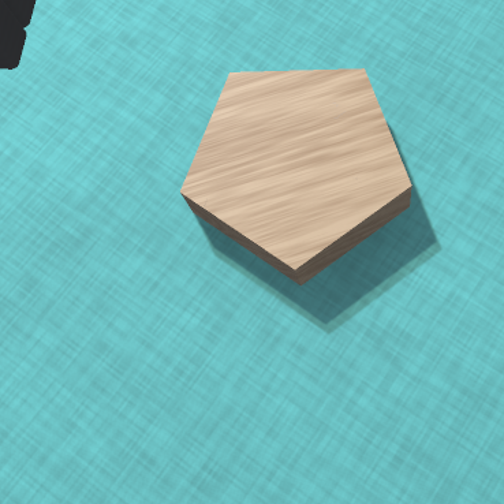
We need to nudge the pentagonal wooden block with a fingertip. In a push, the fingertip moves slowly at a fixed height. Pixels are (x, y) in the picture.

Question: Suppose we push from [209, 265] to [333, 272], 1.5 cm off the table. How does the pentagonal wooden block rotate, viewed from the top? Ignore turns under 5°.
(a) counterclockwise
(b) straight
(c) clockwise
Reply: a
